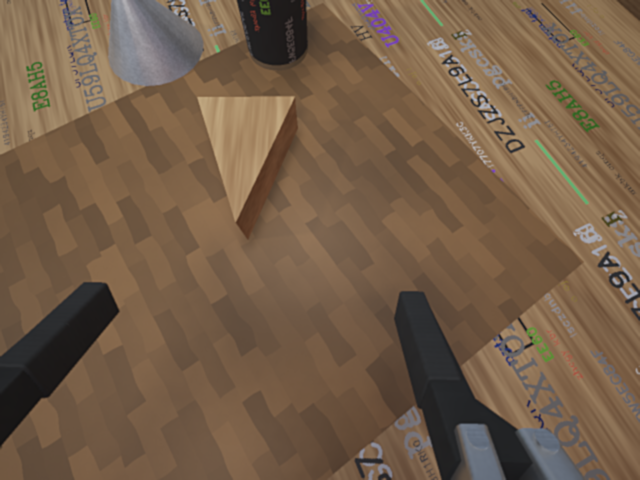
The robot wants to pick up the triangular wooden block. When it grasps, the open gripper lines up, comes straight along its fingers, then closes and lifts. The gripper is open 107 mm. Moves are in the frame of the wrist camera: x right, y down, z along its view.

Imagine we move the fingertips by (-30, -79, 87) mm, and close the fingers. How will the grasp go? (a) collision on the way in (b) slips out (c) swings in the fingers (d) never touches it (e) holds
e

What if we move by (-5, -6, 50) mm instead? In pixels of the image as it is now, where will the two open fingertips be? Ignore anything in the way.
(169, 268) and (363, 274)

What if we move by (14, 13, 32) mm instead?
(188, 312) and (407, 318)
